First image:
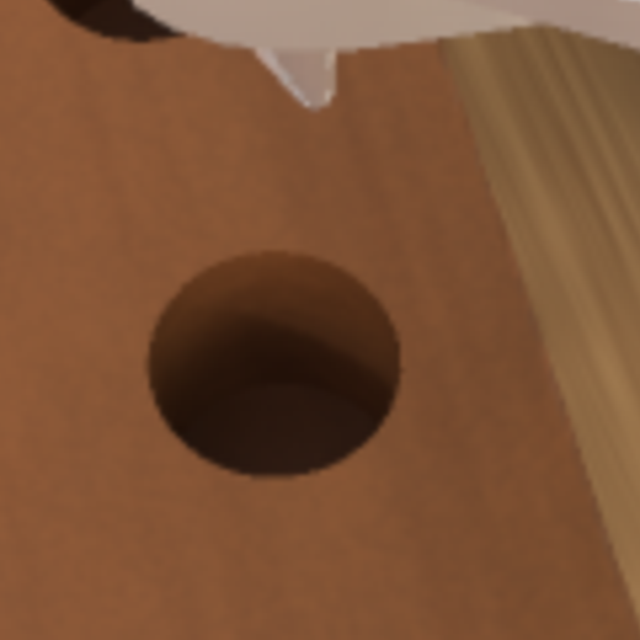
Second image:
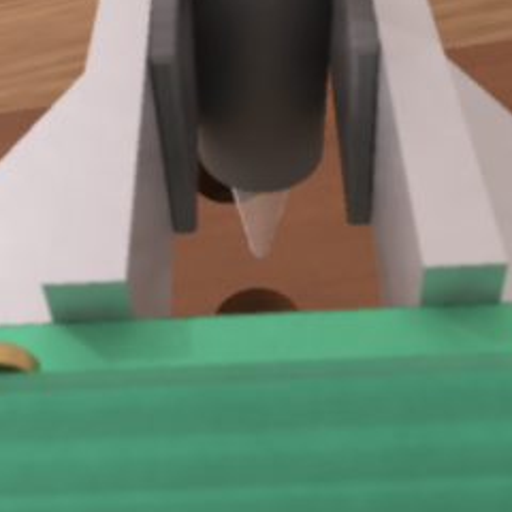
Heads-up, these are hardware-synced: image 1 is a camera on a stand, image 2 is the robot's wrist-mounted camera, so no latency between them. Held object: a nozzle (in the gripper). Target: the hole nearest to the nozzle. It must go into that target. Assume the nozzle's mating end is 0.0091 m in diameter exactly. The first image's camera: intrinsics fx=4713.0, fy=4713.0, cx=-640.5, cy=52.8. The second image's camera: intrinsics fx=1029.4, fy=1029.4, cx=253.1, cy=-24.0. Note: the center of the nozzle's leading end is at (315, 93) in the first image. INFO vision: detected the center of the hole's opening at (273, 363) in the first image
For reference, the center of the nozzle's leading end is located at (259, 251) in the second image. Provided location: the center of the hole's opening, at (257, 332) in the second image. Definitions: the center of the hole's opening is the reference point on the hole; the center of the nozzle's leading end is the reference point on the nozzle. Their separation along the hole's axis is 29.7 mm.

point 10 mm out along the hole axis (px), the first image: (267, 287)
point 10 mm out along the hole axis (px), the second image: (255, 301)
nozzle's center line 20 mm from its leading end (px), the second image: (261, 141)
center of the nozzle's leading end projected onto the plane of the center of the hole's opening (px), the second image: (266, 354)
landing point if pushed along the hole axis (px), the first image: (328, 336)
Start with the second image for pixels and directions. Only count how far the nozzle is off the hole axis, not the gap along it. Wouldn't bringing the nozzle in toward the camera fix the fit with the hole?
No
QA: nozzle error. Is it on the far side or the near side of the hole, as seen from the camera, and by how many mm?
Near side, 3 mm
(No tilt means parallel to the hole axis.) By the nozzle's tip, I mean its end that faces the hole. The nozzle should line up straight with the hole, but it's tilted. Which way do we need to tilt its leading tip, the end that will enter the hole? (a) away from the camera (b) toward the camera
a
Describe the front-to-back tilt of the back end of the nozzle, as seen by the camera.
Leaning away from the camera
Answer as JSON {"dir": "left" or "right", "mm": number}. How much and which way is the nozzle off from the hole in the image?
{"dir": "right", "mm": 1}
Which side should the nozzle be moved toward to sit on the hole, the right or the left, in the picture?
left
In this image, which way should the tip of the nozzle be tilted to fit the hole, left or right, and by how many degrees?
Right, 2.8 degrees
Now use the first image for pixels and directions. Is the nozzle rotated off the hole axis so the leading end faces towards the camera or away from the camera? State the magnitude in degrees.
1.9° towards
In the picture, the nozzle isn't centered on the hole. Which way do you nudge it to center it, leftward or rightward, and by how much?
Leftward, 3 mm
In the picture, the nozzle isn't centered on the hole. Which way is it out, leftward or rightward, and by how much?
Rightward, 3 mm
